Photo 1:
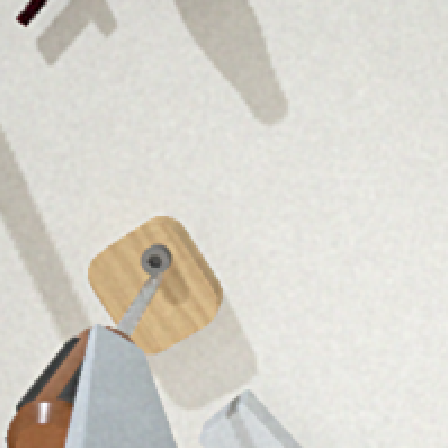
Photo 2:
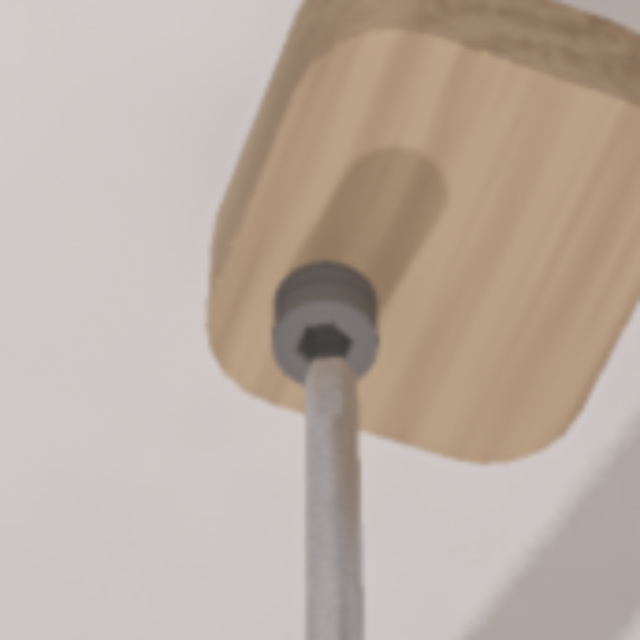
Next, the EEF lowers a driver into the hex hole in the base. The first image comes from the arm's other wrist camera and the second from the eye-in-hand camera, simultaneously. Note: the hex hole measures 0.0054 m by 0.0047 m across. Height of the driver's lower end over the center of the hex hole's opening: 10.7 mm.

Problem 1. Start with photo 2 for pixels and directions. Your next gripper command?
Tilt the driver's back end 3 degrees farther from the camera, pivoting on its tip. Shift the driver 0.5 mm left and 4.1 mm farther from the camera. Then slide it straight in.
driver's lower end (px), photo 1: (156, 277)
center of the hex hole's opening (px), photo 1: (154, 261)
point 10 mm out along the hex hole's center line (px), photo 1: (148, 268)
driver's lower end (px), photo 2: (330, 375)
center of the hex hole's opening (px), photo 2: (325, 346)
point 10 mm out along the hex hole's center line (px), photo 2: (324, 408)
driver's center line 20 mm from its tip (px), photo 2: (332, 501)
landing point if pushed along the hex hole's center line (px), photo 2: (331, 309)
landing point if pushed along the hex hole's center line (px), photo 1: (162, 270)

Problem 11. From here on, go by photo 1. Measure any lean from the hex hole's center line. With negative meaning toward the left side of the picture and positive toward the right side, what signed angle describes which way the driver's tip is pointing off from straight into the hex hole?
-2°

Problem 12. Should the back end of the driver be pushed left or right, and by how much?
Left, 2°

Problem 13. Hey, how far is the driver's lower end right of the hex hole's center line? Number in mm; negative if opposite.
3.0

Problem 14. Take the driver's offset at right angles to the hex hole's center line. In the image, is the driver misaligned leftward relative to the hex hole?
No
